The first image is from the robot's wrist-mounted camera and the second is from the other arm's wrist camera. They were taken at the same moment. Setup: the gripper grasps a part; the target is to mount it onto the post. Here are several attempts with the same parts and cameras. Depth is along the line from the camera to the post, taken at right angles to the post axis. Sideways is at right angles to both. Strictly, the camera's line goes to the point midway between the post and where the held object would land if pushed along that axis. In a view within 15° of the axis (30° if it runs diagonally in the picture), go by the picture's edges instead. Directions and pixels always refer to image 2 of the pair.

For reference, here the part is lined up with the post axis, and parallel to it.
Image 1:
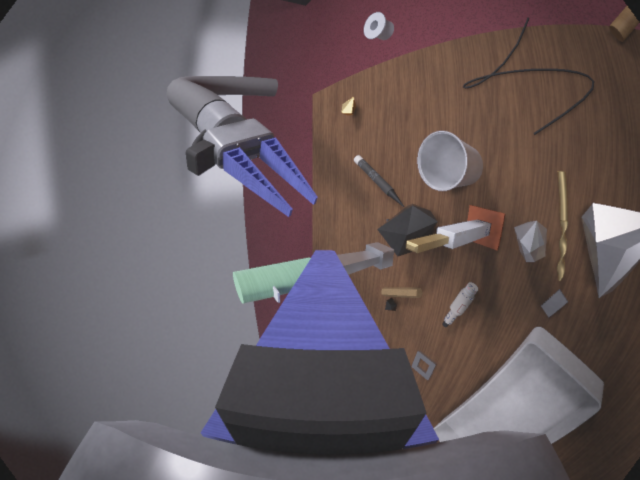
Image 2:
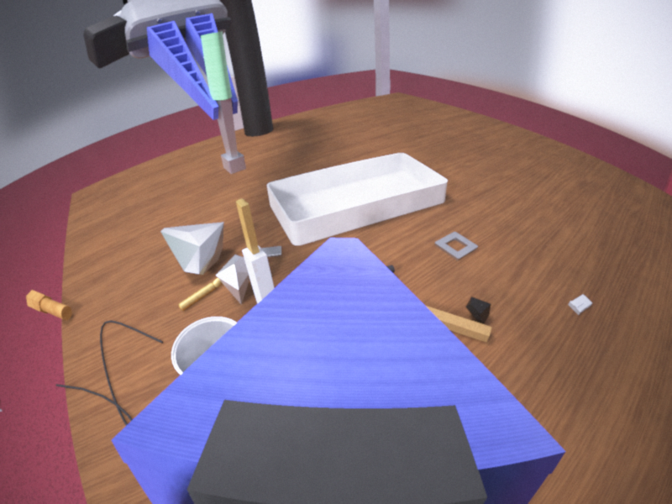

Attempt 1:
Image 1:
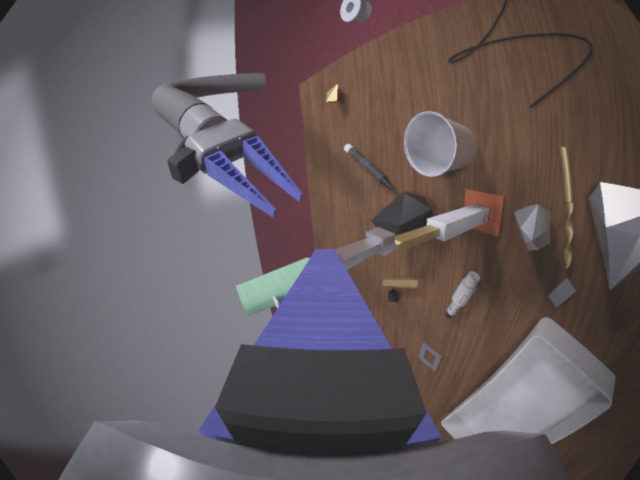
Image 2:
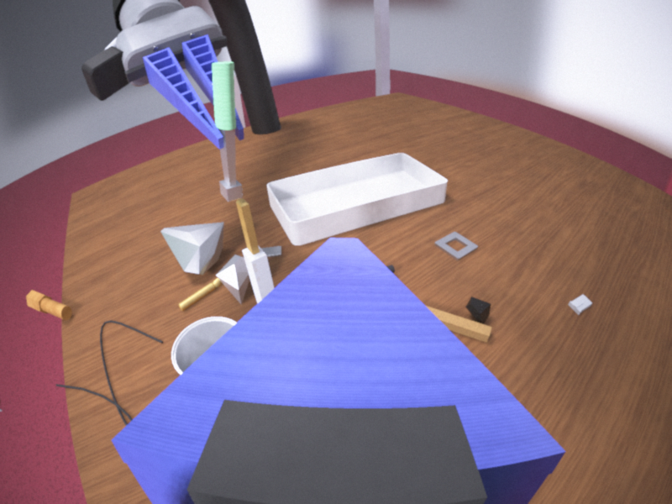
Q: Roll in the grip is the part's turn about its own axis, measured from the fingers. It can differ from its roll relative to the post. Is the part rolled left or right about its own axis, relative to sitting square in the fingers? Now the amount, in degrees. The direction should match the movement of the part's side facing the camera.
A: 0°
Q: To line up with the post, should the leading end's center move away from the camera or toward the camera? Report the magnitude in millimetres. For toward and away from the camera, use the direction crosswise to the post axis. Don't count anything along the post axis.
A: away, 1.6 mm
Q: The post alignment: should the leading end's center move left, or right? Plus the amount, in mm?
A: right, 6.6 mm

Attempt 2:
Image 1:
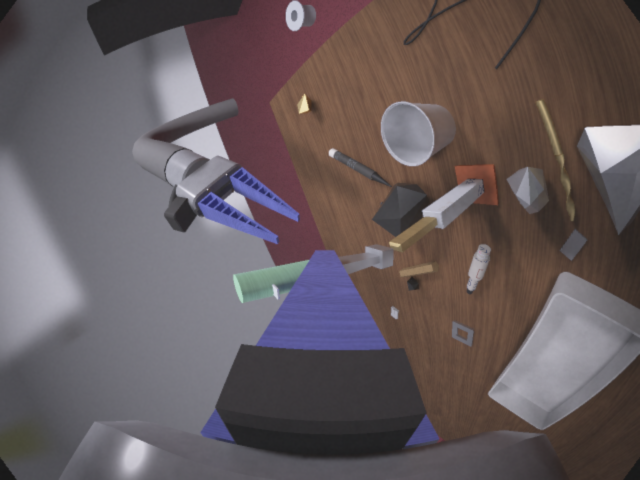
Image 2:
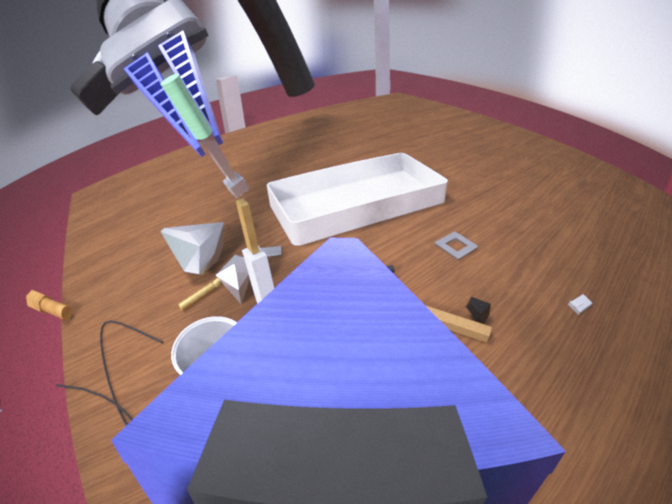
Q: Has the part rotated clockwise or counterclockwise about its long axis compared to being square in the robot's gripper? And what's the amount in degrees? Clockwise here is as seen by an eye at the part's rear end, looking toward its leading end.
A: counterclockwise, 8°
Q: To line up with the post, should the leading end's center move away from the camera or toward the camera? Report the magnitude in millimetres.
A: away, 0.1 mm
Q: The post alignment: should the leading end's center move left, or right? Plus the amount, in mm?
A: 0.0 mm

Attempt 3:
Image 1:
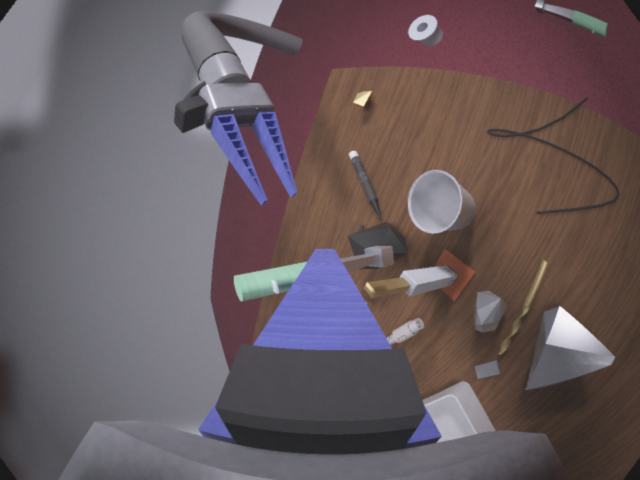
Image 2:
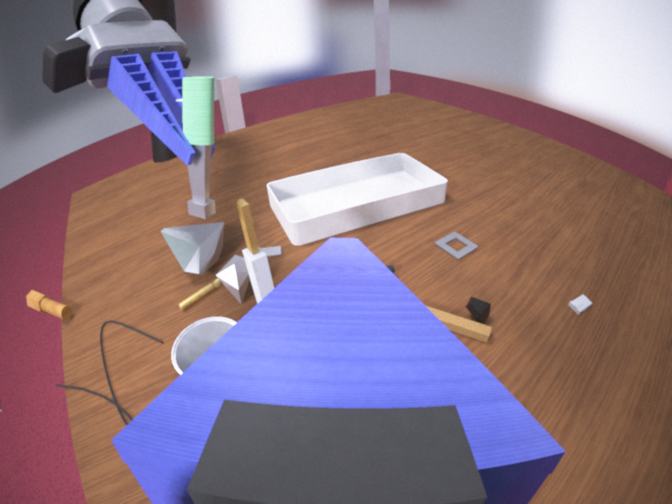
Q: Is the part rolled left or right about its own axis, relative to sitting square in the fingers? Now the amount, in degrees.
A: right, 18°
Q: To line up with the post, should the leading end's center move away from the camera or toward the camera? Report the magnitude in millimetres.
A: away, 7.2 mm
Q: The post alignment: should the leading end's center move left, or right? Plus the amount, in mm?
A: right, 31.2 mm

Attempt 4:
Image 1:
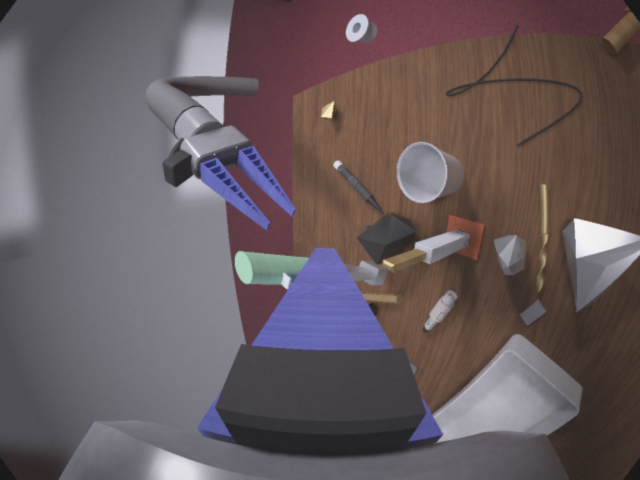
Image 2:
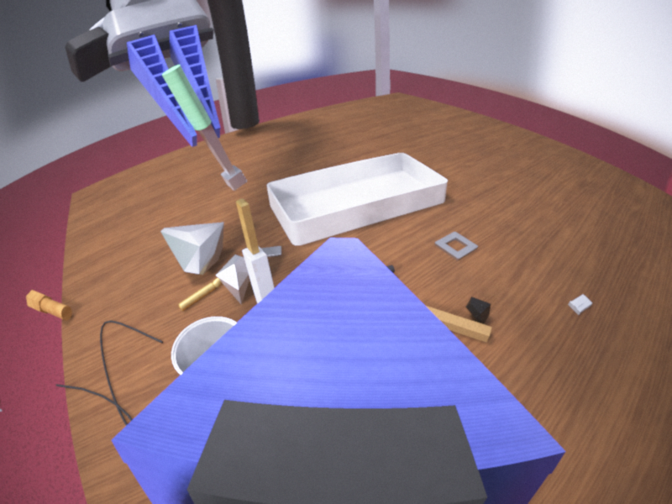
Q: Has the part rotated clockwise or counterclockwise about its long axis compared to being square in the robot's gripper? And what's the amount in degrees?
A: clockwise, 1°
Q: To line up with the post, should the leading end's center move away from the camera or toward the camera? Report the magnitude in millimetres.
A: toward, 2.7 mm
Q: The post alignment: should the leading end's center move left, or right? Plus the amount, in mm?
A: right, 0.6 mm

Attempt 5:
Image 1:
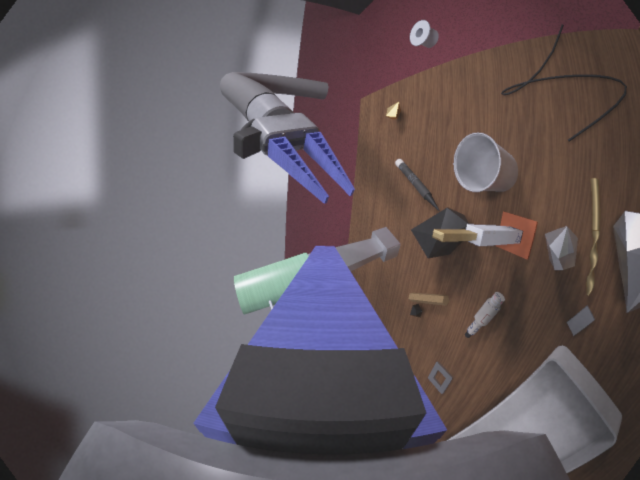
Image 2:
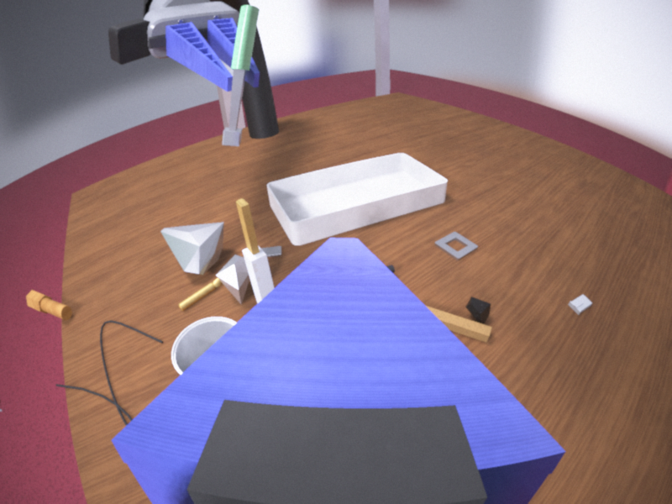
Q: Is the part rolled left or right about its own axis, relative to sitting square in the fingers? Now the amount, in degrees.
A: left, 25°
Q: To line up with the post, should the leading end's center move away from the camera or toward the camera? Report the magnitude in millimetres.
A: toward, 4.5 mm
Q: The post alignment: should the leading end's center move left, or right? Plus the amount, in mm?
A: left, 1.3 mm
